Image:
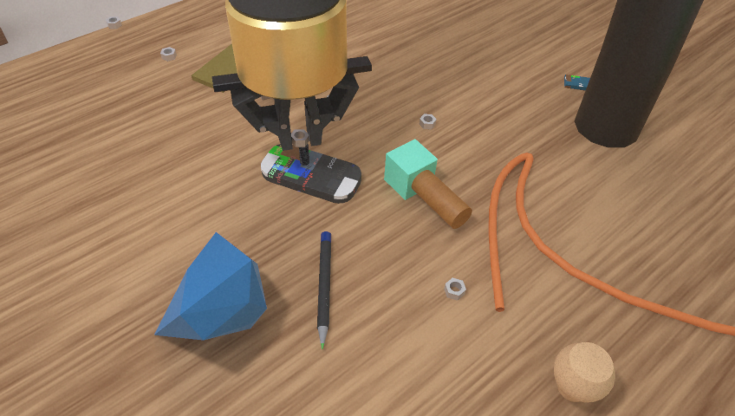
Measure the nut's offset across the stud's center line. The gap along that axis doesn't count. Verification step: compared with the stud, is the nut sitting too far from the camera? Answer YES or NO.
NO
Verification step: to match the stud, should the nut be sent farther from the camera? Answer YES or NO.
YES
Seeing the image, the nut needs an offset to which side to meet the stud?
The right
